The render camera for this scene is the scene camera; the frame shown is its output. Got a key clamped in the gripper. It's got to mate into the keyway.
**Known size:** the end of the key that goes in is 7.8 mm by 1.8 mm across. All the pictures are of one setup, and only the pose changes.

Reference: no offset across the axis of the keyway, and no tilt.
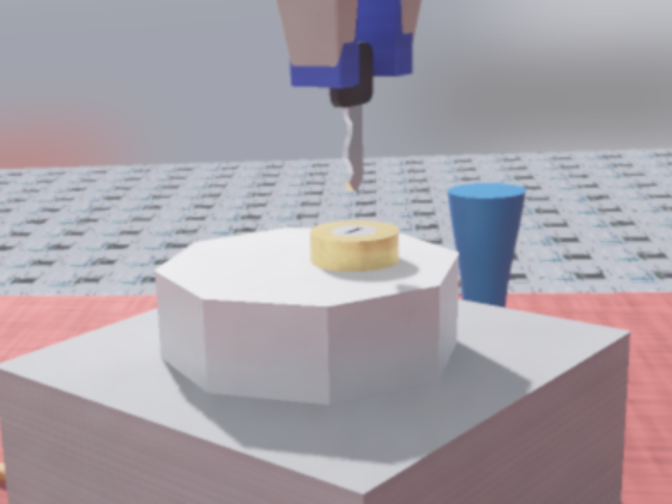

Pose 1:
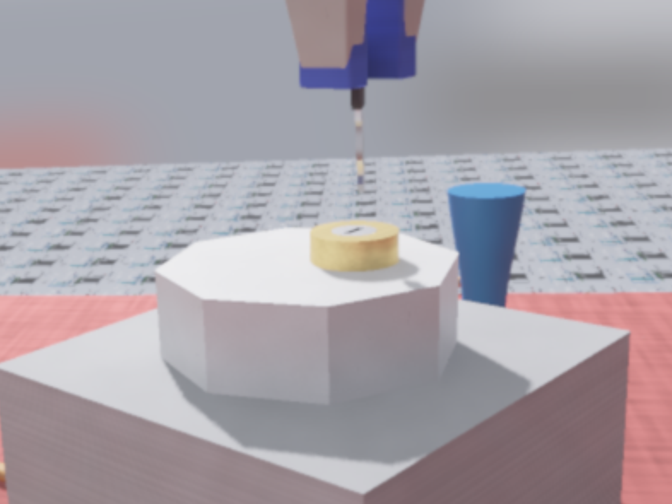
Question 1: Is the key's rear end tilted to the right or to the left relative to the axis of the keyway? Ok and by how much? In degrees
1 degree left
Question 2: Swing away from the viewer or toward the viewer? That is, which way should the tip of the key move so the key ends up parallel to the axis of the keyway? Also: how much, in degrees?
0 degrees
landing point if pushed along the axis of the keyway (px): x=362, y=228
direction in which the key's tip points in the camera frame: [0.09, 0.96, 0.26]

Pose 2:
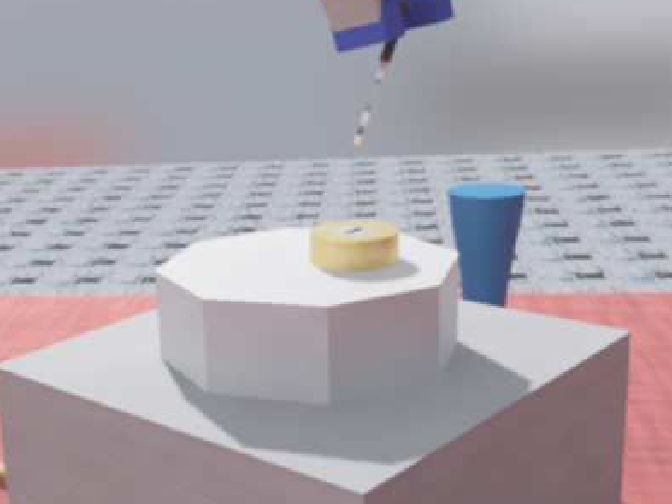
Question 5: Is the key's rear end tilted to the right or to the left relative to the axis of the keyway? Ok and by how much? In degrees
19 degrees right
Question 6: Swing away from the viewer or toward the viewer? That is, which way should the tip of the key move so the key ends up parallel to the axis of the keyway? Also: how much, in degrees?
1 degree toward
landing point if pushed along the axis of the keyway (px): x=357, y=229
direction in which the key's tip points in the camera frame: [-0.26, 0.91, 0.33]

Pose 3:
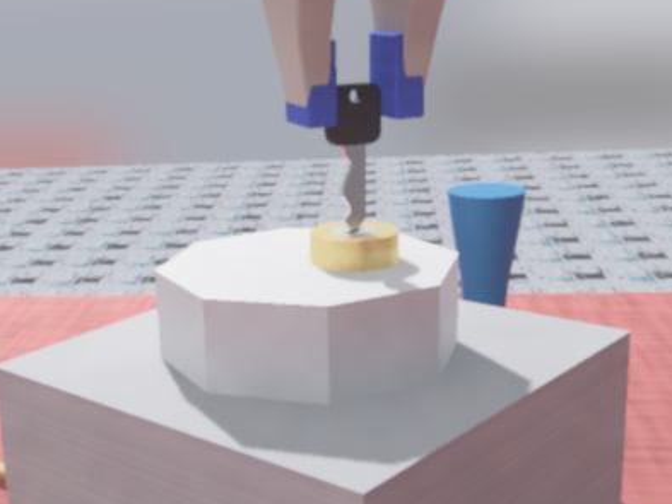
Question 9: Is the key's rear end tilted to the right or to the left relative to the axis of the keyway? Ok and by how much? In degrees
1 degree right
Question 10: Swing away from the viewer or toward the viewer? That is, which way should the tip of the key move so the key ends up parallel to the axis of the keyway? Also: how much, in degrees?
4 degrees away
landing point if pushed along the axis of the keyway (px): x=353, y=231
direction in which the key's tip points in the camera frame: [0.04, 0.98, 0.20]

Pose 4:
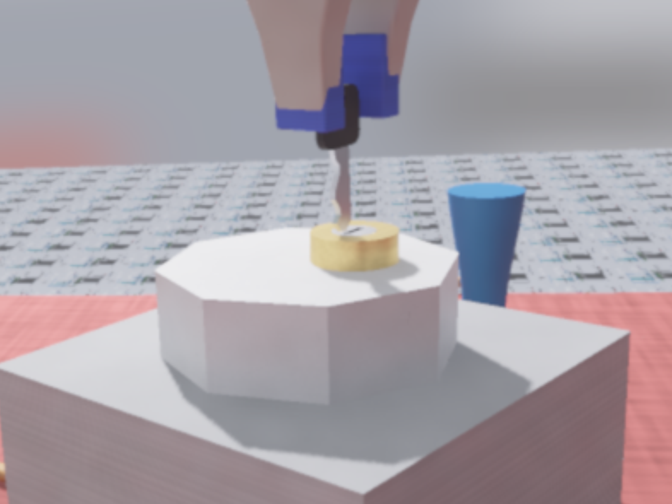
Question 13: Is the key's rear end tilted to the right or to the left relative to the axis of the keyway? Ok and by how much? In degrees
1 degree left
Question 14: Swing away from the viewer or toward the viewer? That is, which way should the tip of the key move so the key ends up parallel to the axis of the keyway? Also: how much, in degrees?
0 degrees
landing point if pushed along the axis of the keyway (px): x=341, y=234
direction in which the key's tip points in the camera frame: [0.08, 0.96, 0.27]

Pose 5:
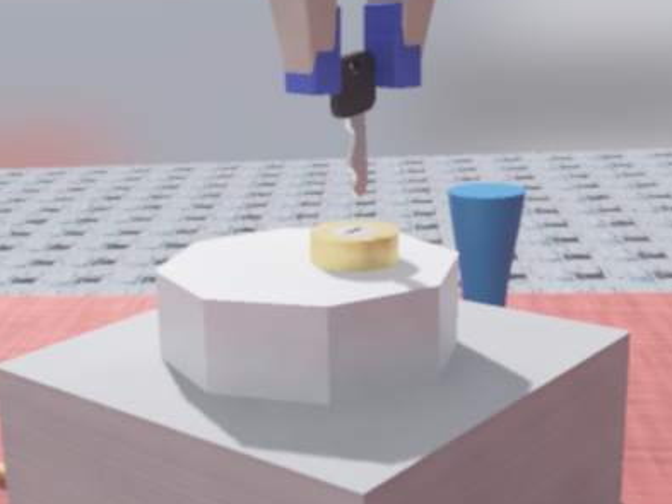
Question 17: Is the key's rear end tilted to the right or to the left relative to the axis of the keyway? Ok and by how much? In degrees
2 degrees left
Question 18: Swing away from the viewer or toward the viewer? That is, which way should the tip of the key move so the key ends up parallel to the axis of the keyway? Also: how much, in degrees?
6 degrees toward
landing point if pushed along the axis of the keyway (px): x=358, y=227
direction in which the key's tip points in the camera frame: [0.12, 0.93, 0.36]

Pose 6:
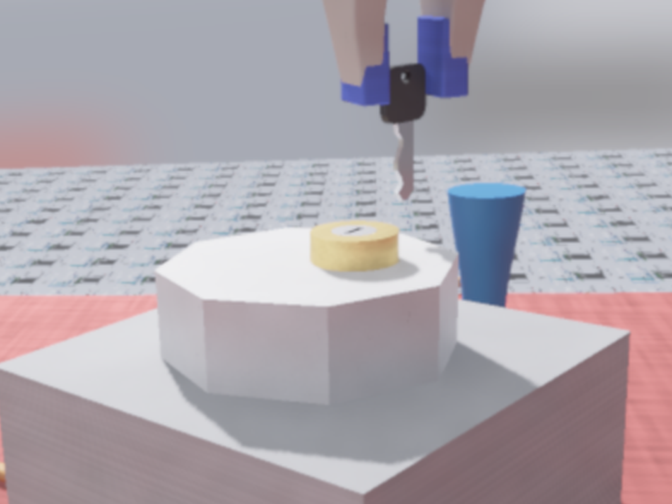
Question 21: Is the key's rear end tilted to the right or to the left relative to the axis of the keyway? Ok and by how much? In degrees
0 degrees
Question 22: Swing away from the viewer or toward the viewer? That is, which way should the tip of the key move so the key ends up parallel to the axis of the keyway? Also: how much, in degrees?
1 degree toward
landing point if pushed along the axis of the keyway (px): x=403, y=209
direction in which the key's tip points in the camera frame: [0.07, 0.96, 0.28]
